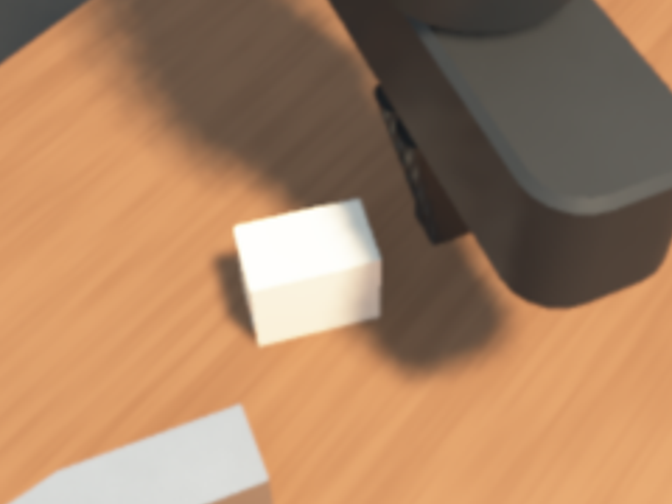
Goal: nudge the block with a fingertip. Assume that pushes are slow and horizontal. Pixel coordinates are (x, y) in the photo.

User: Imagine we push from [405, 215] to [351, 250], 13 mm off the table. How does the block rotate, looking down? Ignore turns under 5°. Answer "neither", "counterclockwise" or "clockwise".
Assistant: neither

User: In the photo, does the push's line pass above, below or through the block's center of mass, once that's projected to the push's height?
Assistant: Through it

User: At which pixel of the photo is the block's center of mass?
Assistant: [308, 273]
